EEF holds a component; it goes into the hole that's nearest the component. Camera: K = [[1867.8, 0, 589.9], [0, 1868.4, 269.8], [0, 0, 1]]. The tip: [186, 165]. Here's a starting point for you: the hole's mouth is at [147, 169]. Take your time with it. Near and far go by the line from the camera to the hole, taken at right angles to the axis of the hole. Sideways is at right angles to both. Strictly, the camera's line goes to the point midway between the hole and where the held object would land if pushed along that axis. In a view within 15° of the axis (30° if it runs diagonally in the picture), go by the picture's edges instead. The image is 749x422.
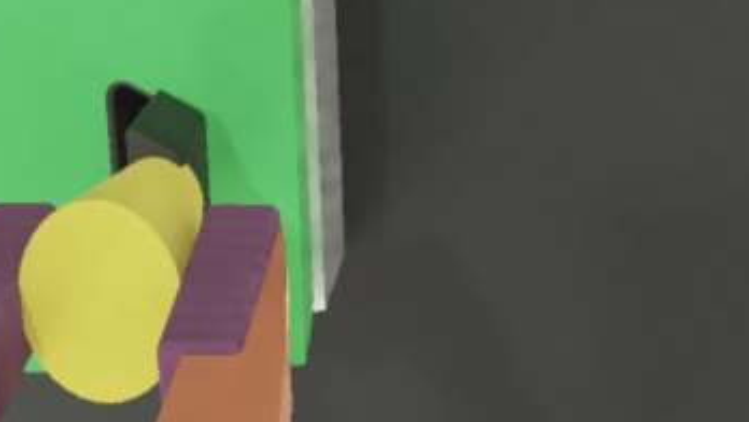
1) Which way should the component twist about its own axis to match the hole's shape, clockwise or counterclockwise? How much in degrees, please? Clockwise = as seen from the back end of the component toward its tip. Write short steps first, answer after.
Across its tip, its midline runs from [163, 165] to [208, 166]
Matched to the hole, that would run from [163, 165] to [208, 166]
So it's rolled about 0°
Answer: 0°

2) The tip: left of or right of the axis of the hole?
Right

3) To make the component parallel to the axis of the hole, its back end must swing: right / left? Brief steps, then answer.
Tip at [186, 165]
30 mm back along its center line: [117, 276]
If it were straight, that would be at [144, 277]
The difference has a component of 25.0 px left
At about 13.32 px/mm, that's 25.0 / 13.32 = 1.9 mm
Its back end leans asin(1.9 / 30) = 4° that way, so its tip points right
Answer: Right

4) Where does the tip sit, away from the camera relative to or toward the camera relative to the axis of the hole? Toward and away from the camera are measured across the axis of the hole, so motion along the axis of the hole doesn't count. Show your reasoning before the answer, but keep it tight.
Tip at [186, 165], hole at [147, 169]
Gap along the axis ≈ 3.8 mm
Pushed straight in, it lands at [190, 154]
Its miss has a component of 30.3 px toward the camera
Scale that way ≈ 10.13 px/mm
Offset = 30.3 / 10.13 = 3.0 mm
Answer: Toward
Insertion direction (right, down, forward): [-0.09, -0.34, 0.94]
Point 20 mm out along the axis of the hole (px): [117, 238]
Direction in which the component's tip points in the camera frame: [-0.03, -0.34, 0.94]
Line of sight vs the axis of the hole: 18°
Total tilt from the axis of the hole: 4°
